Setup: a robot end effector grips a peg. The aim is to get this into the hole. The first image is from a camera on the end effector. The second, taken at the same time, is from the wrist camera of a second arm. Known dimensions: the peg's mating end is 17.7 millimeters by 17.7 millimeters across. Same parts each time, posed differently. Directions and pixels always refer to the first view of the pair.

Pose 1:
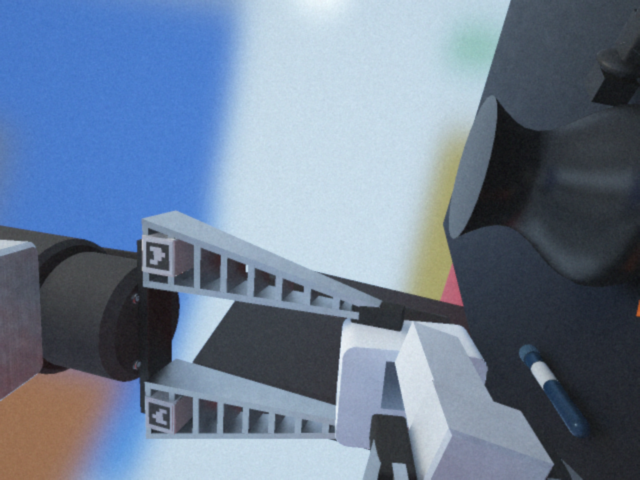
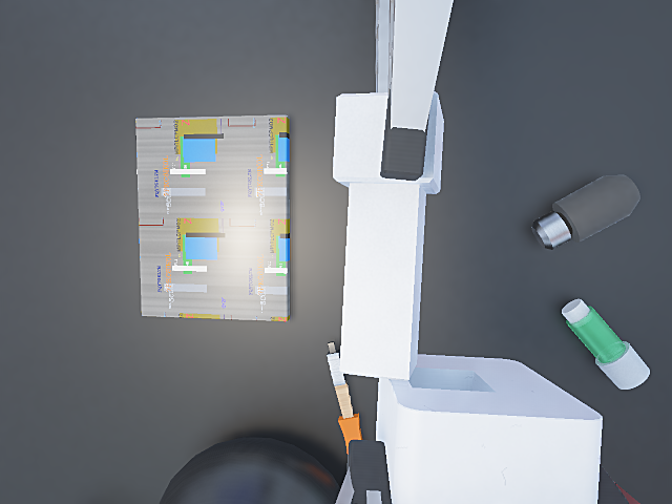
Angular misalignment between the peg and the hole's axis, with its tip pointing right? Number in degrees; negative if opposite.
0

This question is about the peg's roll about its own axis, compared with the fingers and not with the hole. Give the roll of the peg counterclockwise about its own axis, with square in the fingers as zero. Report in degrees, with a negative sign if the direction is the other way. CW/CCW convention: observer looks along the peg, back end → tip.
-15

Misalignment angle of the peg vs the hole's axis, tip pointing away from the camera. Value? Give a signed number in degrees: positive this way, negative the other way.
0

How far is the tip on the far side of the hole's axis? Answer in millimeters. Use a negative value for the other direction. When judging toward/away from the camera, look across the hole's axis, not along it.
-13.9
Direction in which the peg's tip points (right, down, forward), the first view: [0.06, -0.23, 0.97]

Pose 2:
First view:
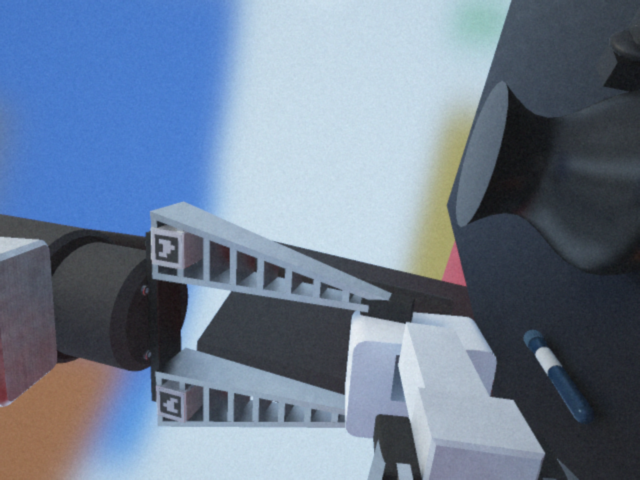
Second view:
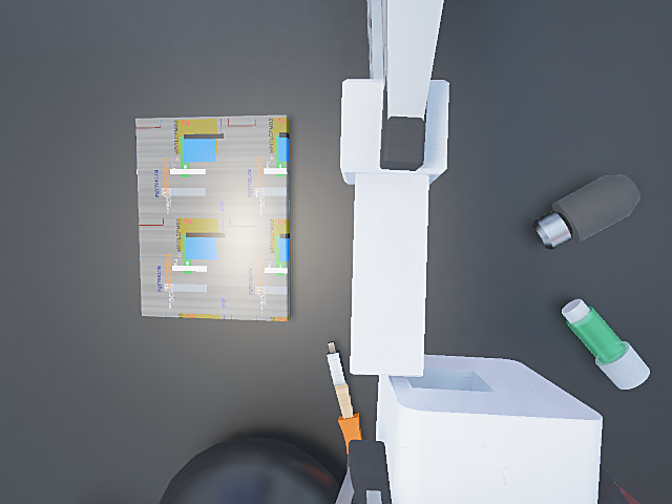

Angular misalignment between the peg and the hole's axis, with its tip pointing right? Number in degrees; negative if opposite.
0

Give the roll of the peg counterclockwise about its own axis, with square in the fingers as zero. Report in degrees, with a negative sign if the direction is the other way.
-3

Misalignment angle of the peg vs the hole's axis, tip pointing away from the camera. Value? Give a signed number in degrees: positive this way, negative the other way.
1

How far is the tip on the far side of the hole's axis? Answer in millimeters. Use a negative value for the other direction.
-14.7
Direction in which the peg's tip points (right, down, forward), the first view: [0.06, -0.25, 0.97]

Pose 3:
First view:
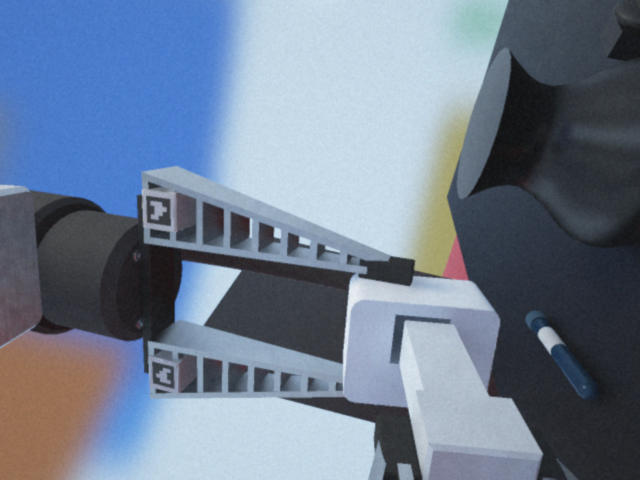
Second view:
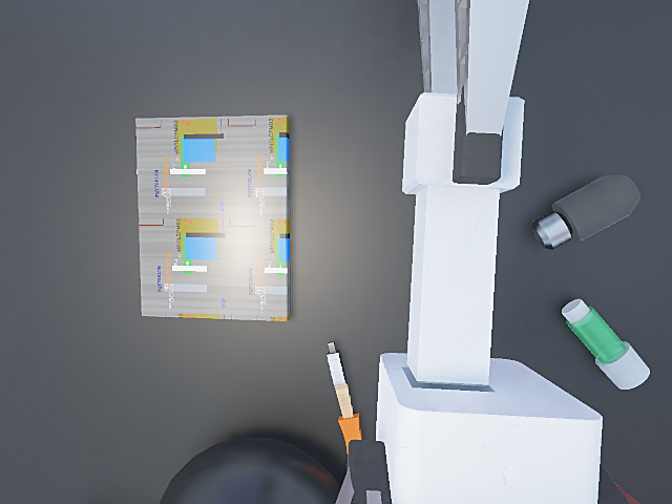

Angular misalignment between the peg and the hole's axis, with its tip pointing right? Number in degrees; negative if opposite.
0

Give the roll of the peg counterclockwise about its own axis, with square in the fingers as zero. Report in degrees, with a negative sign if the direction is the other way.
0

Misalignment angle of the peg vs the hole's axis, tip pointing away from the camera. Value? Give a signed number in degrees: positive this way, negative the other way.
0

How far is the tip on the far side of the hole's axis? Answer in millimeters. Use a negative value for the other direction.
1.3
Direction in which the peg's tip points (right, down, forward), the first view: [0.06, -0.27, 0.96]

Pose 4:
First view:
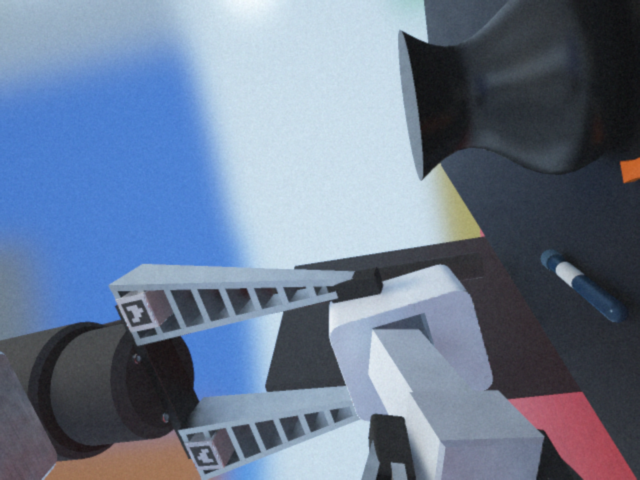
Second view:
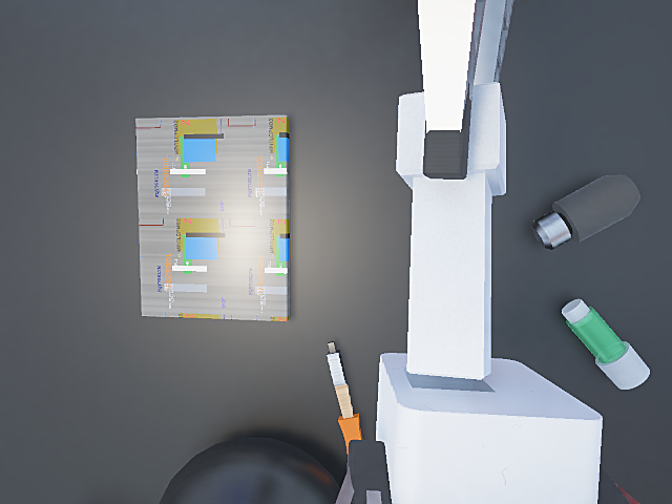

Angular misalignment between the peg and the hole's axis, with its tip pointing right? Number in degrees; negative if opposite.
-10

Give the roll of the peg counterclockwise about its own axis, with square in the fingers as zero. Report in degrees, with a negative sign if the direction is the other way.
0

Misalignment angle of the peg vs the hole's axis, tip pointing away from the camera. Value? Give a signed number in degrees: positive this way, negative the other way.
0

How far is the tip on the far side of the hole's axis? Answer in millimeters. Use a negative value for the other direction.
0.1
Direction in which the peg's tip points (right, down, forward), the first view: [-0.14, -0.21, 0.97]

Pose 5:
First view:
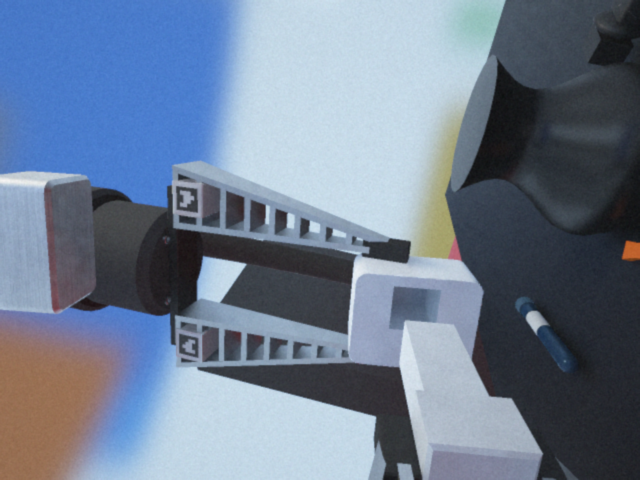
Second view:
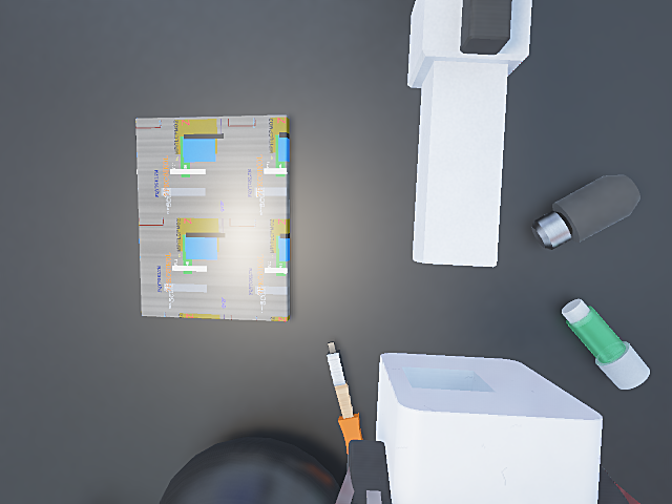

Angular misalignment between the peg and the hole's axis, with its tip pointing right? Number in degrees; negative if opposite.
0

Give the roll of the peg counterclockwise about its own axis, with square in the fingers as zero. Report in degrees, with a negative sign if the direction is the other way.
0

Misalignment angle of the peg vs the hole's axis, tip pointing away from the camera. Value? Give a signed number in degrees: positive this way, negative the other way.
0

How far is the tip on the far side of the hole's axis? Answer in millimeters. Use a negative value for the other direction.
0.0
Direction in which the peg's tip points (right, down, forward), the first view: [0.06, -0.27, 0.96]
